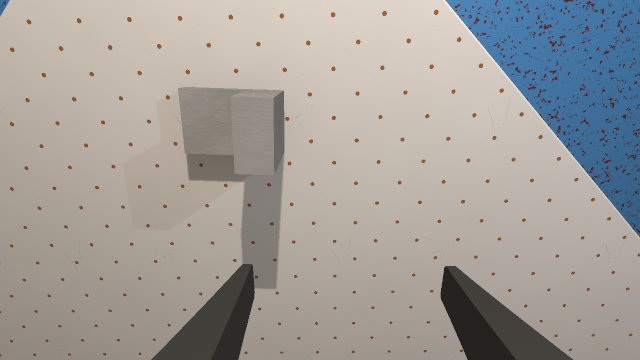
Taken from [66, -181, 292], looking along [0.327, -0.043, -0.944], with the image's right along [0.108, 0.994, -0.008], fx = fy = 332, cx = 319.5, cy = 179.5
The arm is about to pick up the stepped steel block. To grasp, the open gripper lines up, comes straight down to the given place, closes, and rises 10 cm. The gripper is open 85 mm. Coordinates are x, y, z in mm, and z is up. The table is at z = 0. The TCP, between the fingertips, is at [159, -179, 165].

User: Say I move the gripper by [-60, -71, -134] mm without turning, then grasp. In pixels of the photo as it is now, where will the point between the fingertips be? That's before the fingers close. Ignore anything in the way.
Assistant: [239, 118]

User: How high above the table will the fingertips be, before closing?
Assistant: 31 mm

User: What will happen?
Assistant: It's held firmly, and lifts cleanly.
